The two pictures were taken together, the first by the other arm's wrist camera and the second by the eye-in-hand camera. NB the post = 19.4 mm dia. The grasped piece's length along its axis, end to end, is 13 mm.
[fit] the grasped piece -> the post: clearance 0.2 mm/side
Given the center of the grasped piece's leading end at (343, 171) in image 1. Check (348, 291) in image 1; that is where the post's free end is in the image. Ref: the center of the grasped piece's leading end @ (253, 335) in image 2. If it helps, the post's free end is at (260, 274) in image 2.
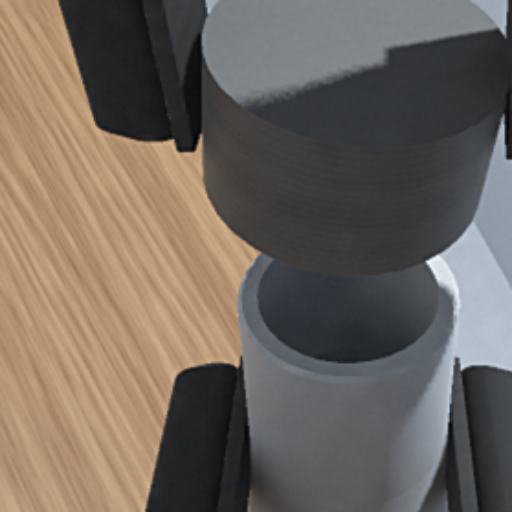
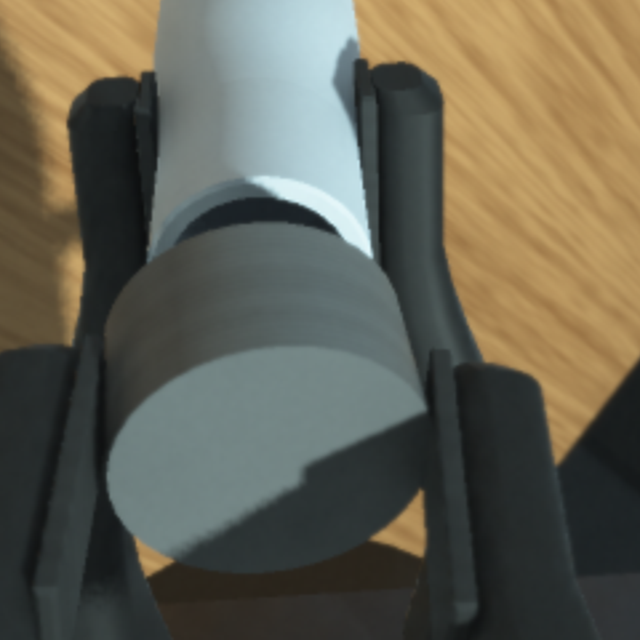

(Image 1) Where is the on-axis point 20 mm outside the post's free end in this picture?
(348, 102)

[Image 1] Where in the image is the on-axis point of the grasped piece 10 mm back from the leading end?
(355, 75)

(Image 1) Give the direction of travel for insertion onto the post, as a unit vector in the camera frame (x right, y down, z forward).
[-0.01, 0.81, 0.59]

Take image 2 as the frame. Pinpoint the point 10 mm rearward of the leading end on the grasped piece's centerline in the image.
(268, 433)

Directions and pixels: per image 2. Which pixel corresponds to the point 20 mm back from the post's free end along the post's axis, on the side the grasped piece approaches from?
(262, 440)

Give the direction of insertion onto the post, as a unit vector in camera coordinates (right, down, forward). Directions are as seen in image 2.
[-0.05, -0.48, 0.88]

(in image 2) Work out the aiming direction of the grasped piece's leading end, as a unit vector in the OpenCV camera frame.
[-0.15, -0.55, 0.82]

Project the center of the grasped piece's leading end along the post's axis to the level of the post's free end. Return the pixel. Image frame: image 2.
(252, 249)

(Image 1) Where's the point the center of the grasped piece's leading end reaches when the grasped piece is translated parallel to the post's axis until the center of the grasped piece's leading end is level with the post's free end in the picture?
(343, 270)

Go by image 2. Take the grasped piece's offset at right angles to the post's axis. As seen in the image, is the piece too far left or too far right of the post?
Too far left

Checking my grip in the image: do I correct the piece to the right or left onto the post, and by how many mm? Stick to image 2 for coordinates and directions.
Right, 0.6 mm

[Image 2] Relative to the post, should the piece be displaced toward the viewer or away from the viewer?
Away from the viewer

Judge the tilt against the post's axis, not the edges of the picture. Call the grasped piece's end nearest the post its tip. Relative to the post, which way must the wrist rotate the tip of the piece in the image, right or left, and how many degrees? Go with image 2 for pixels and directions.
Right, 6 degrees

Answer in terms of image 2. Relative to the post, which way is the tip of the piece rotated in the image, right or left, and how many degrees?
Left, 6 degrees

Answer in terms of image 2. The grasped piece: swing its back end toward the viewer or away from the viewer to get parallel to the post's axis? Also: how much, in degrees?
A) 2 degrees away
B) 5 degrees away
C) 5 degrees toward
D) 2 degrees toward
C
